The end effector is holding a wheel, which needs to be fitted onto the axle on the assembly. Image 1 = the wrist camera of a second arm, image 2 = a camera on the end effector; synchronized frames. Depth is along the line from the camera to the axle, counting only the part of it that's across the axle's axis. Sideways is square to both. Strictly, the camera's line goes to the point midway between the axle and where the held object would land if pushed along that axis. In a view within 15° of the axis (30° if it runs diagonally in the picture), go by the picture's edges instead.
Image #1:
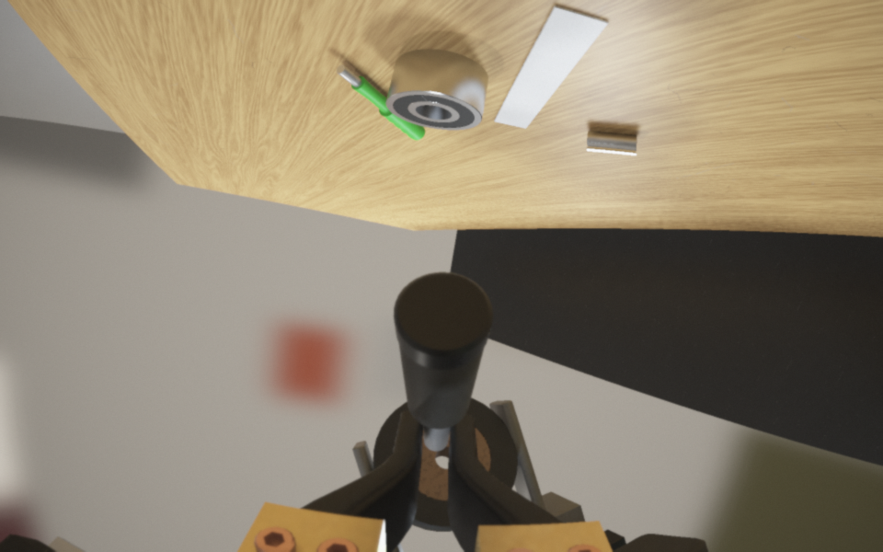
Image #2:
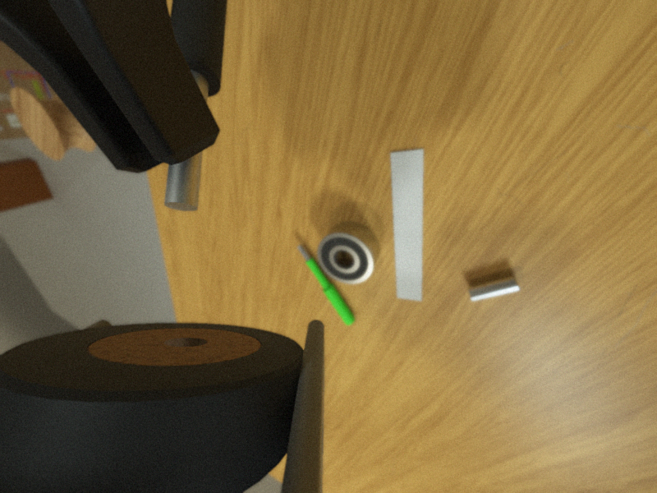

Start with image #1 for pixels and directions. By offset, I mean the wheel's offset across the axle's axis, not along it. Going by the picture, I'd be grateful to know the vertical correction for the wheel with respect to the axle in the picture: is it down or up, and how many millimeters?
Down, 0.8 mm
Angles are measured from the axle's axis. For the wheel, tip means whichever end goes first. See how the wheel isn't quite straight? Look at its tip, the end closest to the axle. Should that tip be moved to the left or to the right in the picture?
Left
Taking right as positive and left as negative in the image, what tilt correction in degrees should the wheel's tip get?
-5°
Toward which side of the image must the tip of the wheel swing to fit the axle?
Left
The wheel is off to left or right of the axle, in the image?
Right
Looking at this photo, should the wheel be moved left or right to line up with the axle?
It should be moved left.
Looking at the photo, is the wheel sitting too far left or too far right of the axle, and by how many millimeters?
Too far right, 3.8 mm
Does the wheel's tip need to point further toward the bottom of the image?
Yes
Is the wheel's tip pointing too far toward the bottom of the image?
No
